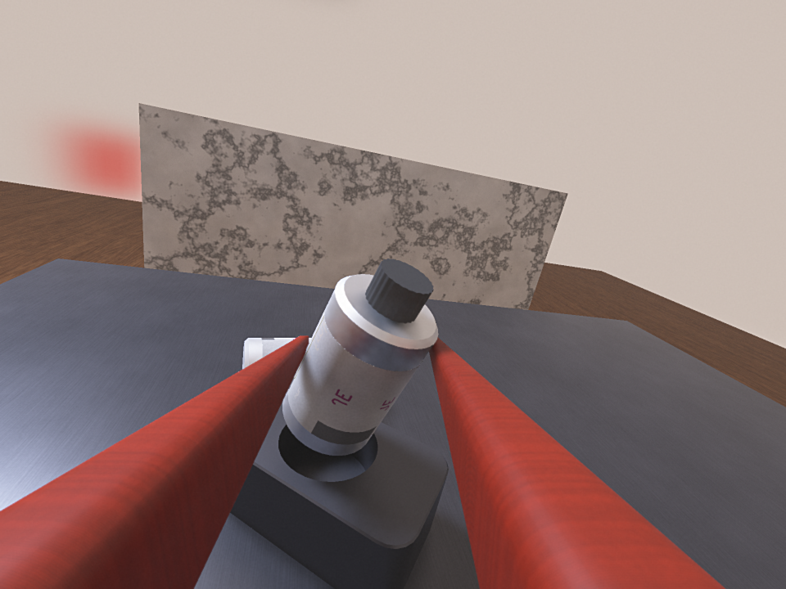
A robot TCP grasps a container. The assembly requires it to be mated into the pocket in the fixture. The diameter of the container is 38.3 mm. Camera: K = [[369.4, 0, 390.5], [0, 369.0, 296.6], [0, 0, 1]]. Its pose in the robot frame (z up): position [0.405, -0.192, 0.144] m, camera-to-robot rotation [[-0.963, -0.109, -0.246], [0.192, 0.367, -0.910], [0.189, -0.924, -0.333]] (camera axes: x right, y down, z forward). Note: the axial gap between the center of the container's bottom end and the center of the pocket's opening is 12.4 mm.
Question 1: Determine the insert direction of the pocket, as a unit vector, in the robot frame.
[0.00, 0.00, -1.00]
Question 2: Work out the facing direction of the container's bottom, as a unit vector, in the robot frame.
[0.23, -0.20, -0.95]
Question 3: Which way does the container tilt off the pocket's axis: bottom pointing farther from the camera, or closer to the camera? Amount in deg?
Farther, 10°
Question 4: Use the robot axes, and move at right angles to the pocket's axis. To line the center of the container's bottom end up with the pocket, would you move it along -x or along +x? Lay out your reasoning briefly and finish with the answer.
Move right ≈ 2.4 mm, along [-0.99, 0.15, 0.00]
Move farther from the camera ≈ -0.5 mm, along [-0.15, -0.99, 0.00]
x: 2.4 × -0.99 + -0.5 × -0.15 = -2.3 mm
Final answer: -x
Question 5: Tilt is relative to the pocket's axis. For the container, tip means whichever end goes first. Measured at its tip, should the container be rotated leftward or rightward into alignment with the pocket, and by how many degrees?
Rightward, 15°
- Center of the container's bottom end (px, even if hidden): (327, 415)
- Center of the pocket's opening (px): (329, 441)
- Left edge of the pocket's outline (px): (279, 435)
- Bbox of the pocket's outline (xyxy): [278, 409, 377, 481]
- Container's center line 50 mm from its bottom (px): (380, 323)
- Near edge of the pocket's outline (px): (323, 481)
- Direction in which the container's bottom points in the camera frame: [-0.44, 0.78, 0.45]
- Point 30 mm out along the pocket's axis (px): (339, 380)
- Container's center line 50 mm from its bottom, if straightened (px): (346, 302)
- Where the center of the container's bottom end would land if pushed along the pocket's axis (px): (323, 439)
